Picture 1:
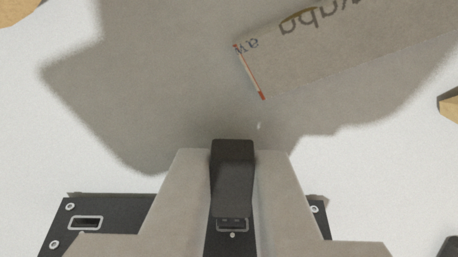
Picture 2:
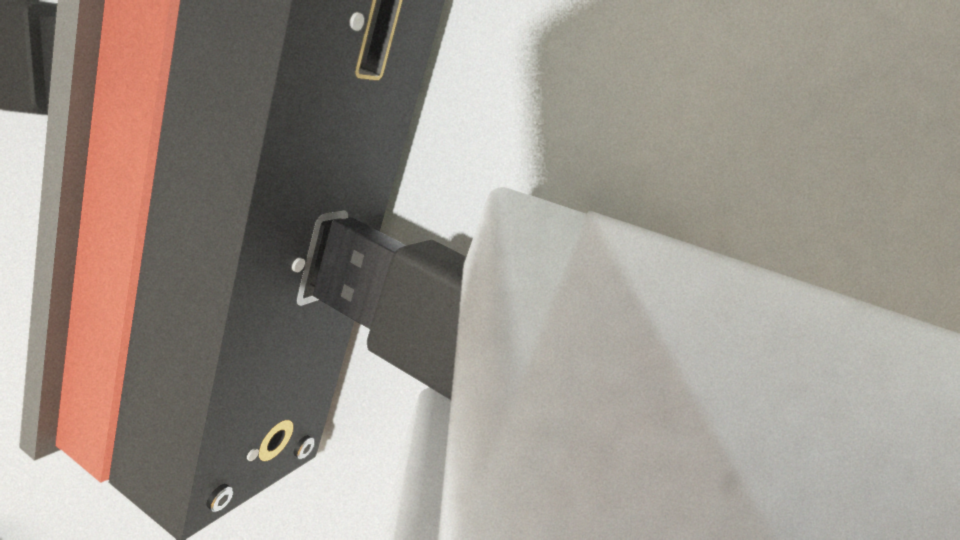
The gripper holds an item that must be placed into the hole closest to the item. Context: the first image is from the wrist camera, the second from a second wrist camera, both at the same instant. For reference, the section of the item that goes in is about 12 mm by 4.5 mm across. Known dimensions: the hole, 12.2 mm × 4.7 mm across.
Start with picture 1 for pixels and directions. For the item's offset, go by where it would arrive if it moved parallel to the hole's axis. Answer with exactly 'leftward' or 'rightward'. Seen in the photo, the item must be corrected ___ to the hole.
rightward
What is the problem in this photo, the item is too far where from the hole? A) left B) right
A
